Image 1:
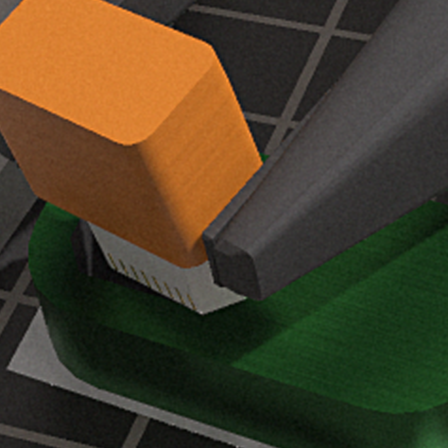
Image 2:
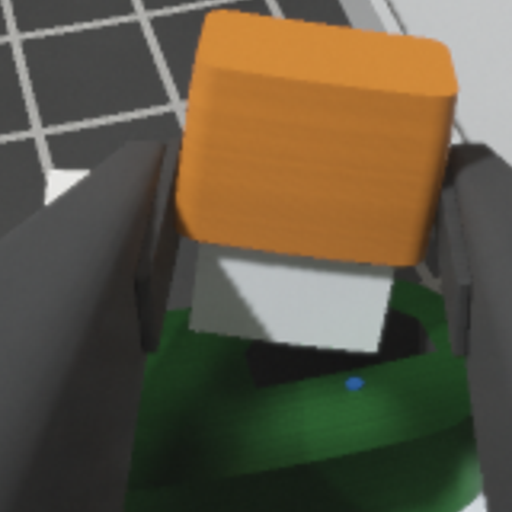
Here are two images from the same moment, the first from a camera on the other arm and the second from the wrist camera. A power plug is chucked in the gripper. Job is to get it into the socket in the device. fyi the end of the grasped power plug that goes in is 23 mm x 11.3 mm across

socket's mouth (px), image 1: (152, 254)
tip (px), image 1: (183, 260)
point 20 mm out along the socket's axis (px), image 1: (134, 166)
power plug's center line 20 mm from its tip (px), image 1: (138, 165)
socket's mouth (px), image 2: (335, 342)
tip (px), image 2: (283, 317)
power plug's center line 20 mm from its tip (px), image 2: (304, 193)
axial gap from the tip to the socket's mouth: 4.5 mm
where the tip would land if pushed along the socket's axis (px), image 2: (286, 341)
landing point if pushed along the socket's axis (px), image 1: (187, 279)
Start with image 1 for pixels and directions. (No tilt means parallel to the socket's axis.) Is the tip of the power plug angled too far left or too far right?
Too far right
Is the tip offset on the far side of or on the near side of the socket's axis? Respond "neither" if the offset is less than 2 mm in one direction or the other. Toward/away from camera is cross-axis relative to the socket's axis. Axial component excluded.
near side
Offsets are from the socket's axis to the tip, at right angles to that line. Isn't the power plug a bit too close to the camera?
Yes
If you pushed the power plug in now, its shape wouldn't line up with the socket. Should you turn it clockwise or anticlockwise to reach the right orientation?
Turn it anticlockwise.
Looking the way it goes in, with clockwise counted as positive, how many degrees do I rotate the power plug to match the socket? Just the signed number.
-15
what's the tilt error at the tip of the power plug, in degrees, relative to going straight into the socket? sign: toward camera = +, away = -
+6°
